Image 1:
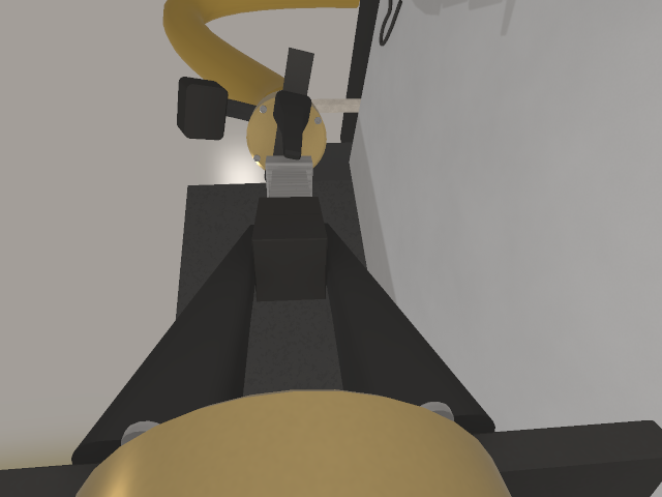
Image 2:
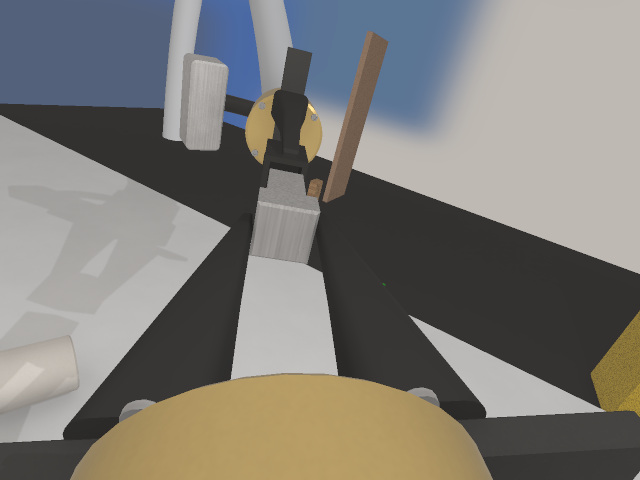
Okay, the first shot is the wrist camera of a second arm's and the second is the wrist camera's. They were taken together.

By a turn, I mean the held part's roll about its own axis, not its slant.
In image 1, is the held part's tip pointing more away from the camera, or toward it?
Toward
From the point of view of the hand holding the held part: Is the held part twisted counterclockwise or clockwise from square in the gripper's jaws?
Clockwise
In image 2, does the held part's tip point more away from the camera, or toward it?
Away
